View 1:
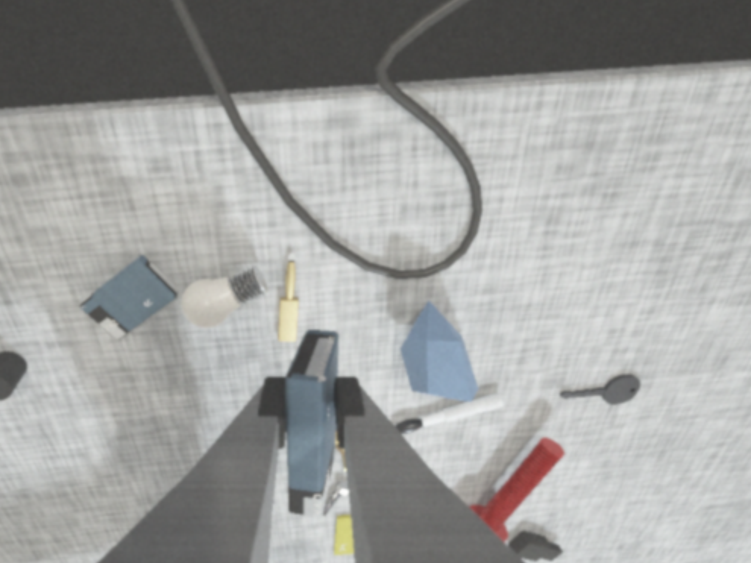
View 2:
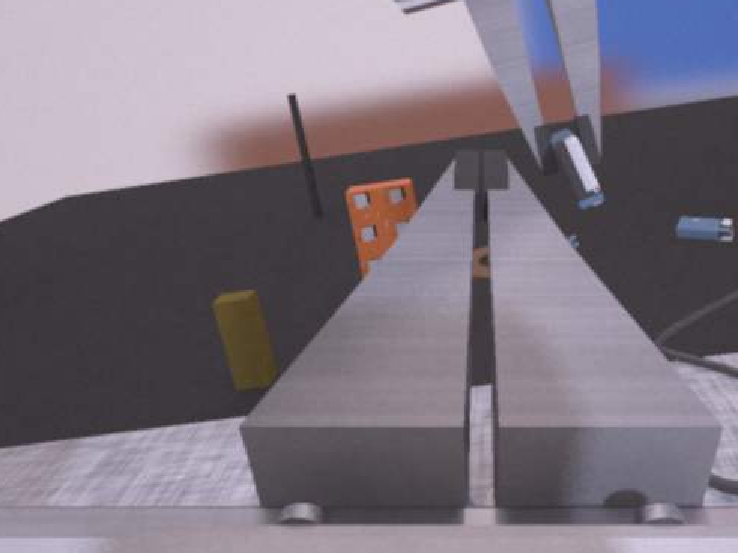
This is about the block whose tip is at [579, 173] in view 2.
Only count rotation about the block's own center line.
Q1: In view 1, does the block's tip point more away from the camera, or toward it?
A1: away
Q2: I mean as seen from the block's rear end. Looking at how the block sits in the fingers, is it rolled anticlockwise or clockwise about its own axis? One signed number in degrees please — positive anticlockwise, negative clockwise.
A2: -10
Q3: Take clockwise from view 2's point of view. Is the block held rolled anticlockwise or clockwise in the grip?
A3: anticlockwise
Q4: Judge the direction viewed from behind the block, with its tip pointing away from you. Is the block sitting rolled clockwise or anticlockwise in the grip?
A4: clockwise
